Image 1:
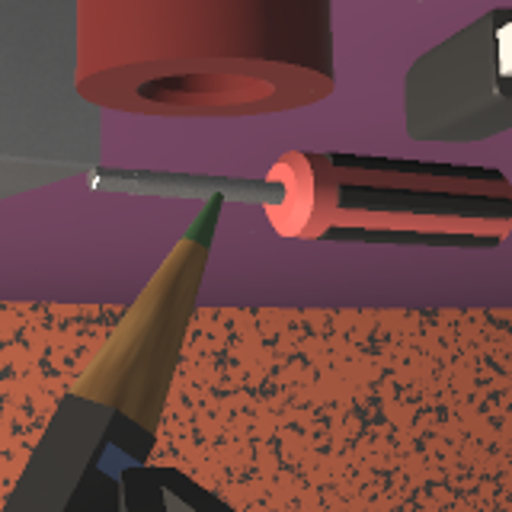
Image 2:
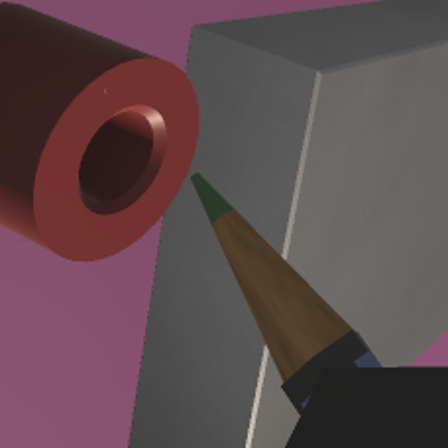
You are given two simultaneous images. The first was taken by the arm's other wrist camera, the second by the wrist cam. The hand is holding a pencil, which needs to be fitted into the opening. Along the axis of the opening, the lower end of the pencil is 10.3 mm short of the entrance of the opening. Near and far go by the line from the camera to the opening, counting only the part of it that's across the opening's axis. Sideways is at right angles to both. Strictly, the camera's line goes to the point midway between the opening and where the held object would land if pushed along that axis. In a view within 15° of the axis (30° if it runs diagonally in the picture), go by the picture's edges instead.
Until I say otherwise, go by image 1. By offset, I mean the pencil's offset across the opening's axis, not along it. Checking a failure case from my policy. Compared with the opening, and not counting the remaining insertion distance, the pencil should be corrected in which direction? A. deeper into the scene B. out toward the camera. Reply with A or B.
B

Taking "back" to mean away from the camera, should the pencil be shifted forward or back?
forward

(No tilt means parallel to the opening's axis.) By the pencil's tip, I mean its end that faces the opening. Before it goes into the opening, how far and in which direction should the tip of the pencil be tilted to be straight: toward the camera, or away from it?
21° toward the camera

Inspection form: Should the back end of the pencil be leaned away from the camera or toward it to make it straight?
The back end should be leaned 21° away from the camera.
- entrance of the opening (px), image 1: [205, 90]
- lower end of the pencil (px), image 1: [219, 195]
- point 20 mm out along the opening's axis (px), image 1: [205, 291]
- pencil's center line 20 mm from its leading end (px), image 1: [134, 369]
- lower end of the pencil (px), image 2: [194, 175]
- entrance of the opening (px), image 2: [124, 160]
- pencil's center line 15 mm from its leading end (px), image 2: [266, 279]
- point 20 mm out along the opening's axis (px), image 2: [256, 219]
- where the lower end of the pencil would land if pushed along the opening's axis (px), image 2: [128, 146]
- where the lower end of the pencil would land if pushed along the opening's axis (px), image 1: [218, 93]

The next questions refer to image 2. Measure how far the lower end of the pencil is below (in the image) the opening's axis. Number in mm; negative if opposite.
-2

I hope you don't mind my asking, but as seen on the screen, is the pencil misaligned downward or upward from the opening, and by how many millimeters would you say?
Upward, 2 mm
